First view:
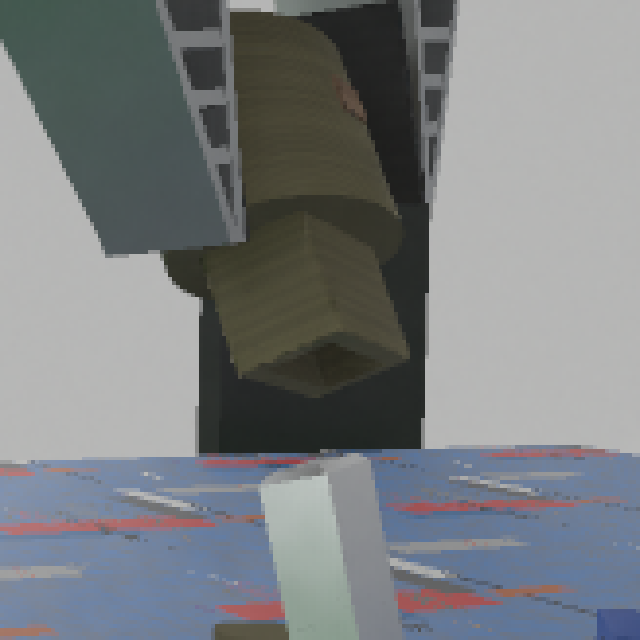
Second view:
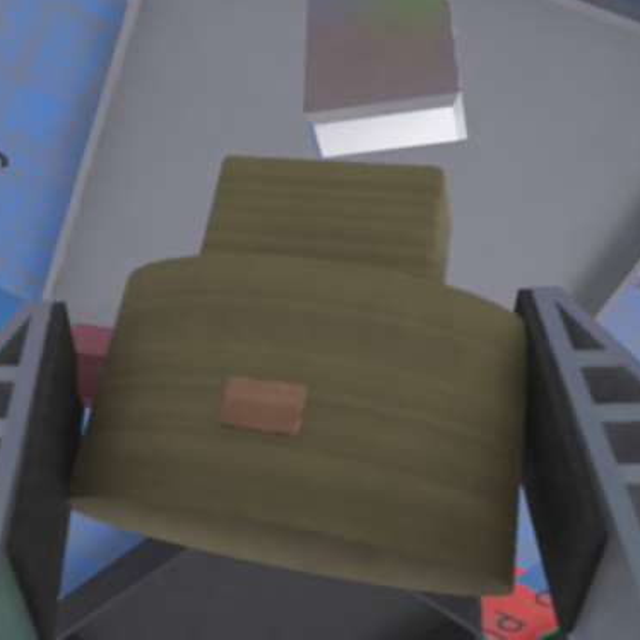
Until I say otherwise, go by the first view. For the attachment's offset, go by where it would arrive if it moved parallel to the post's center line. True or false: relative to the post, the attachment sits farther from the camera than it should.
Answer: True

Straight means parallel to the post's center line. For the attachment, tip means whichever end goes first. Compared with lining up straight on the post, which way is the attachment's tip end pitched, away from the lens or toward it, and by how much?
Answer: Toward the lens, 14°

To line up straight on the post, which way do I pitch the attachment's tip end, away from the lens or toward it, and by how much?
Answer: Away from the lens, 14°

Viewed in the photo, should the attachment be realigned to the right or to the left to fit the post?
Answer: Left

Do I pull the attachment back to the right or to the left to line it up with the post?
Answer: left

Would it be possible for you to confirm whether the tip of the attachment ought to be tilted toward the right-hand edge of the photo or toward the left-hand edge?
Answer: It ought to be tilted toward the left-hand edge.
